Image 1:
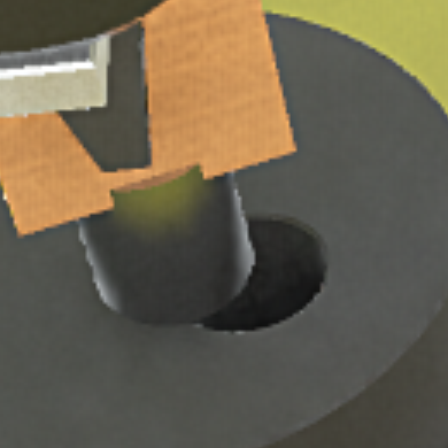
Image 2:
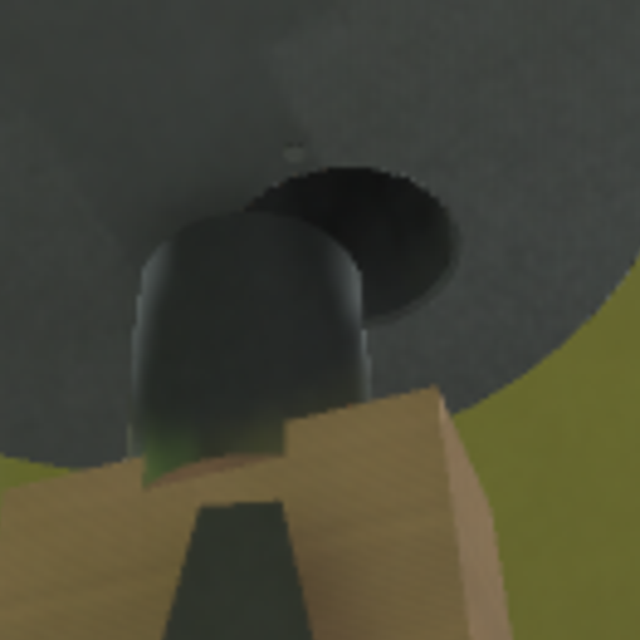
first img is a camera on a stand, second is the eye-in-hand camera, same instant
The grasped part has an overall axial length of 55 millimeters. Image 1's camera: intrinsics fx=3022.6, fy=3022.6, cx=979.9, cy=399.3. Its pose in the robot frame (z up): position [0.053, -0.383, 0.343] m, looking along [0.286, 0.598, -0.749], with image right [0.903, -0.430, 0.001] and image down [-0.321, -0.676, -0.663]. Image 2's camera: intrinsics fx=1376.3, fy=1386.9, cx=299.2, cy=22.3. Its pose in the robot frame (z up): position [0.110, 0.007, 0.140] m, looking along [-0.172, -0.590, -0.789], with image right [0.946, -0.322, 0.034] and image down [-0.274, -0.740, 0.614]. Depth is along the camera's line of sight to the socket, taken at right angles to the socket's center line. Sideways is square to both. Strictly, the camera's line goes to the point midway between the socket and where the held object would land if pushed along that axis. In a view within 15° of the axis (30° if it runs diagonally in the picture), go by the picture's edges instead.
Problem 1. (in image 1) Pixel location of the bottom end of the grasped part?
(176, 272)
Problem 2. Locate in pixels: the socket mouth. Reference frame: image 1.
(246, 271)
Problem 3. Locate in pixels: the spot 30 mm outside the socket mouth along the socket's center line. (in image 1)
(204, 106)
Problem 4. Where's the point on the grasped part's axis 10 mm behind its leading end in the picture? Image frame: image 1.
(161, 218)
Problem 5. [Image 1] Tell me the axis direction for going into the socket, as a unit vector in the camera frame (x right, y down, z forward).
[0.00, 0.66, 0.75]
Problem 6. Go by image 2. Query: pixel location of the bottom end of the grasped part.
(250, 286)
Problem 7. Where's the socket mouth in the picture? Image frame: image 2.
(343, 253)
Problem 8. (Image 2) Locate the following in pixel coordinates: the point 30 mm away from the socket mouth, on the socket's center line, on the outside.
(366, 547)
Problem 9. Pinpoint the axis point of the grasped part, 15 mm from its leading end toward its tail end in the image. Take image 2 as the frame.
(251, 422)
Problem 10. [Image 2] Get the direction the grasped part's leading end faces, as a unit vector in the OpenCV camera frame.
[-0.03, -0.61, 0.79]
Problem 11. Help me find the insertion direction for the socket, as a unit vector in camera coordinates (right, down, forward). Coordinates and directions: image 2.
[-0.03, -0.61, 0.79]
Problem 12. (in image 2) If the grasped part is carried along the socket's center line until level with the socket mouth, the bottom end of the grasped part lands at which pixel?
(249, 266)
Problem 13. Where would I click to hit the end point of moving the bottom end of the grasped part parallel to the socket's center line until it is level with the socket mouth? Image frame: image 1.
(179, 284)
